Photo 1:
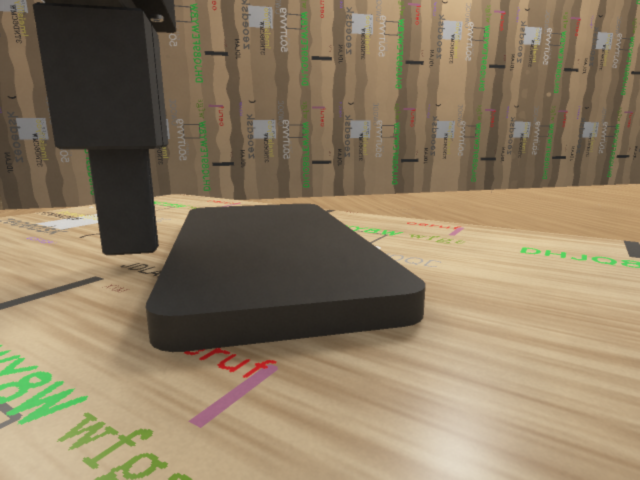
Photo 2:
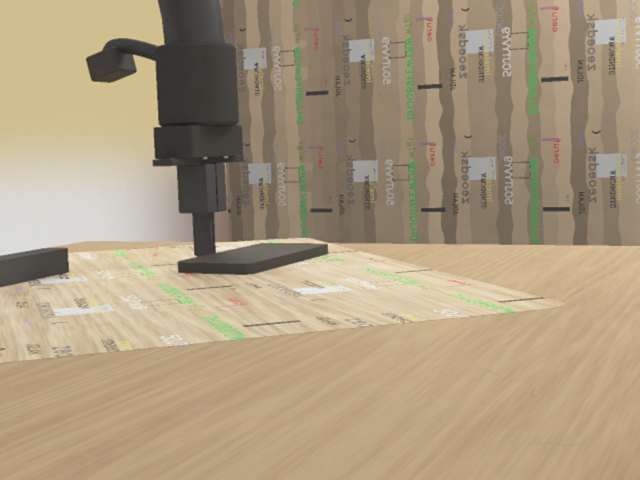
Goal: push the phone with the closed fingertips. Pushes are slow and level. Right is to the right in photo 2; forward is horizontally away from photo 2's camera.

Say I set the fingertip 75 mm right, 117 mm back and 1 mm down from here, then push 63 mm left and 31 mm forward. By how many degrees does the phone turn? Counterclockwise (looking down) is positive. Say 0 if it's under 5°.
-24
